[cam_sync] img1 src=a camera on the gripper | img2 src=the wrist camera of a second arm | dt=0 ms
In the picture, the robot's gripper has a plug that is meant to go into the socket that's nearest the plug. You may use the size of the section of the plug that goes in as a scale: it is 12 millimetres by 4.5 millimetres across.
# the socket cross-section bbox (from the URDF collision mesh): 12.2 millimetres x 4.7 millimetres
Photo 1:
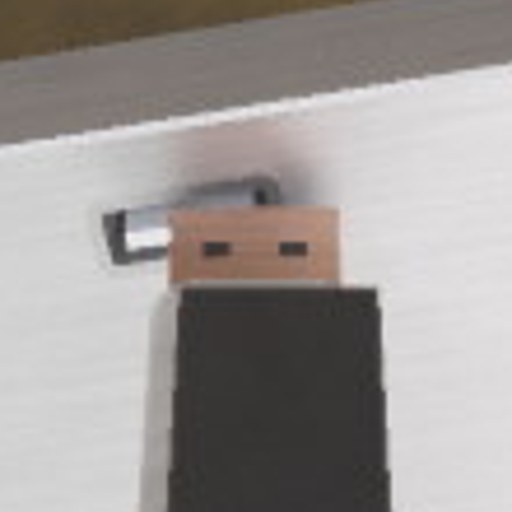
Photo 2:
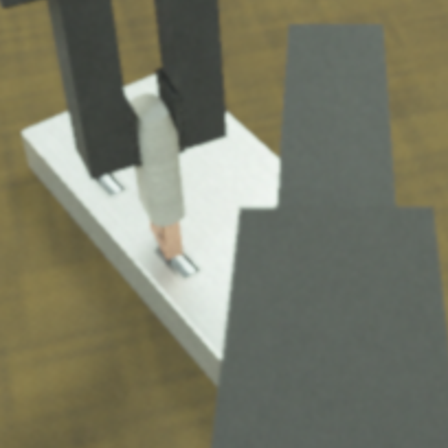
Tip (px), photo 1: (255, 232)
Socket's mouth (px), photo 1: (188, 227)
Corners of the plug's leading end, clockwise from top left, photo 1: (170, 206), (339, 206), (338, 258), (172, 259)
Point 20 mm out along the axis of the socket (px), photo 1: (181, 389)
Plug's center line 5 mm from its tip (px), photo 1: (255, 271)
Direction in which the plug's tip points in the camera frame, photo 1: [-0.01, -0.59, 0.81]
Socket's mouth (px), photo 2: (179, 260)
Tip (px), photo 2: (166, 241)
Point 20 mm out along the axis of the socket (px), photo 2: (172, 202)
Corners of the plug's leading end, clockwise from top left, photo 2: (149, 229), (166, 223), (184, 254), (167, 260)
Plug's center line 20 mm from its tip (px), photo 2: (159, 183)
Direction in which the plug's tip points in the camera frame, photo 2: [-0.01, 0.74, 0.67]
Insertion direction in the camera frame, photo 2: [-0.01, 0.74, 0.67]
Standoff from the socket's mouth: 3 mm
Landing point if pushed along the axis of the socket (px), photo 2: (167, 249)
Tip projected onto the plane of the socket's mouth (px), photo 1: (255, 213)

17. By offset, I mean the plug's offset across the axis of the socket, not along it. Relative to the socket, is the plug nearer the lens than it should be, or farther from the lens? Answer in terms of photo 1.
Nearer

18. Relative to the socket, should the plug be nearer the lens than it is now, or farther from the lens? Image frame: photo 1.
Farther

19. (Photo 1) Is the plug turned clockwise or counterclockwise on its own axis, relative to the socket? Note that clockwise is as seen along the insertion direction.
Clockwise

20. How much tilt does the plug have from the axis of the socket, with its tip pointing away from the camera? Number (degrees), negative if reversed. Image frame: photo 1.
0
